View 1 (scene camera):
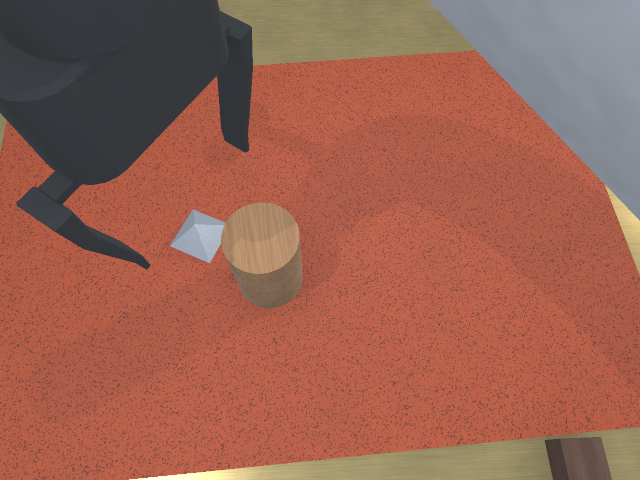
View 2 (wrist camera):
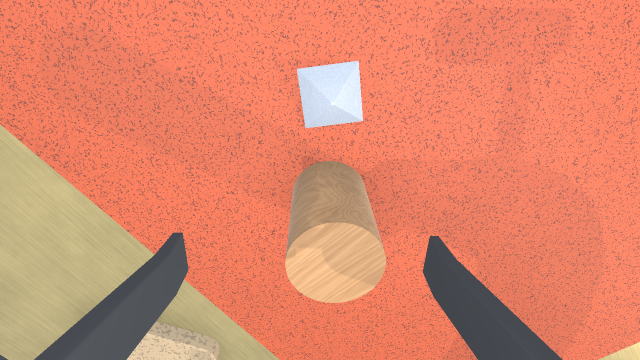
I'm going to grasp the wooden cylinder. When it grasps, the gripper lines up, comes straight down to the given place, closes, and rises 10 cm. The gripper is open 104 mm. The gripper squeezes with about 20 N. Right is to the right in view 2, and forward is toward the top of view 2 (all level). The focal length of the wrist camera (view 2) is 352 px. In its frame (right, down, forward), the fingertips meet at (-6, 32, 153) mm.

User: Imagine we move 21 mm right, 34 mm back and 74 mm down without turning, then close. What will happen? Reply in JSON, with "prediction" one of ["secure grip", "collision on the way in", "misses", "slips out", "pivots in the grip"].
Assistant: {"prediction": "secure grip"}
